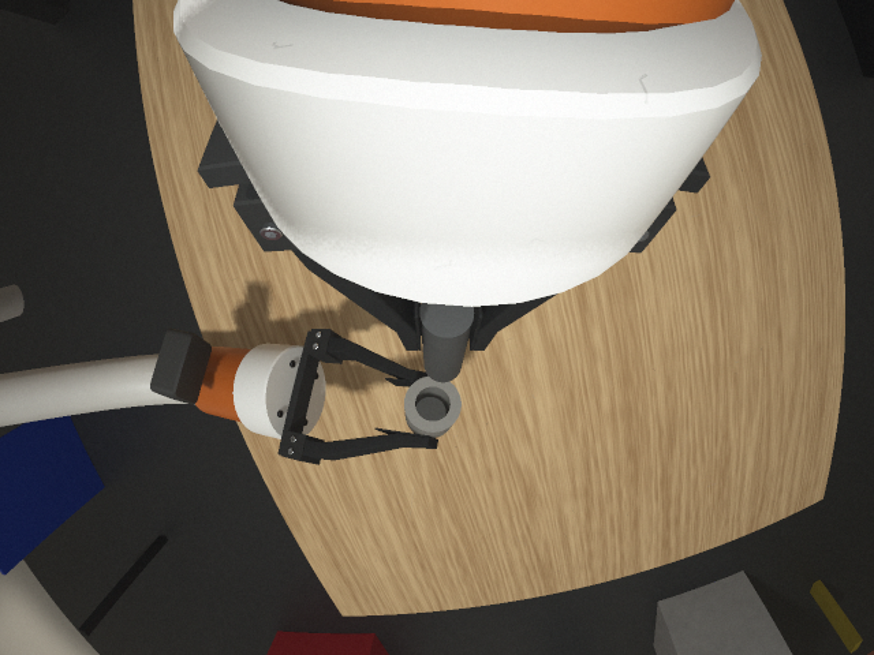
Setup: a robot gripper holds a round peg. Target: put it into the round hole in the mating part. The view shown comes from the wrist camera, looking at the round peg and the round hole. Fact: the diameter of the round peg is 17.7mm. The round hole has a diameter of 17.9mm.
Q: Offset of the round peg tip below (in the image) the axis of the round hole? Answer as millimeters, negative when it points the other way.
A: -15.4

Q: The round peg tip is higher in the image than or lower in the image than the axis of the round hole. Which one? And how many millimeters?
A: 15.4 mm higher

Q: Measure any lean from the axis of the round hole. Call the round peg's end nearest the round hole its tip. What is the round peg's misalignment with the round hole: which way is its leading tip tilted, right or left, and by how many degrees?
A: Right, 2.9 degrees

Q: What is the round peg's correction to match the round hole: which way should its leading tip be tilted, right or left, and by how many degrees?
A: Left, 2.9 degrees

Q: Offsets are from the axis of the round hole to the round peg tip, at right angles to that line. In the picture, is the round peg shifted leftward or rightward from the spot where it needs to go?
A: It's shifted rightward.

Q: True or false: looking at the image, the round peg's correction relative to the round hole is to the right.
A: False
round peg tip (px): (442, 364)
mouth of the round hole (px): (432, 403)
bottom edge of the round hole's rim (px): (432, 421)
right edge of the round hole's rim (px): (450, 404)
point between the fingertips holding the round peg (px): (445, 331)
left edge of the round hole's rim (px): (415, 403)
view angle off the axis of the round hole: 9.9°
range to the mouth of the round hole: 21.9 cm
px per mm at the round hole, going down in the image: 1.9

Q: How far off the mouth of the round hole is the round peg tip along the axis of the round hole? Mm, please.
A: Unclear when looking along the axis: probably 3 to 26 mm. A look from the side would settle it.
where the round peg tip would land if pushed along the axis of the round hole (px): (439, 374)
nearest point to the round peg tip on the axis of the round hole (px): (435, 396)
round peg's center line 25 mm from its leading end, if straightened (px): (447, 348)
